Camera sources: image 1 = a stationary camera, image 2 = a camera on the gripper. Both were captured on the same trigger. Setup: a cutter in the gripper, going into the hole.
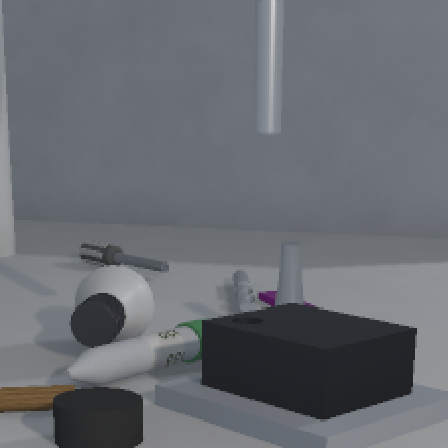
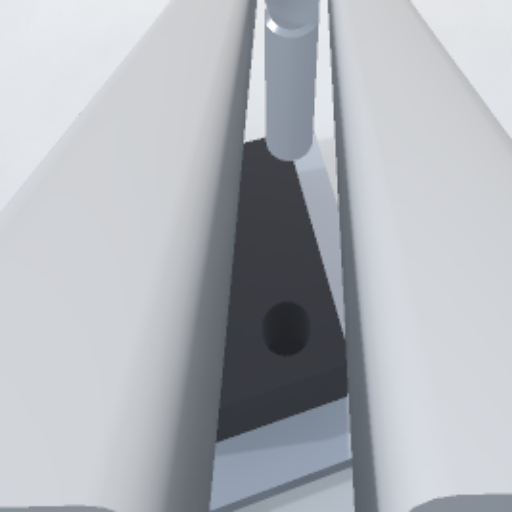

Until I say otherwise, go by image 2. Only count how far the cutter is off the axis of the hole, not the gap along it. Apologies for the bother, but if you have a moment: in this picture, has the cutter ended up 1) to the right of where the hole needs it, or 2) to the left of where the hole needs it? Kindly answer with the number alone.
1
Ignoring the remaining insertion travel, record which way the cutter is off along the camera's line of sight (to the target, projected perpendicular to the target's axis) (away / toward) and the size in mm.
Away, 15 mm
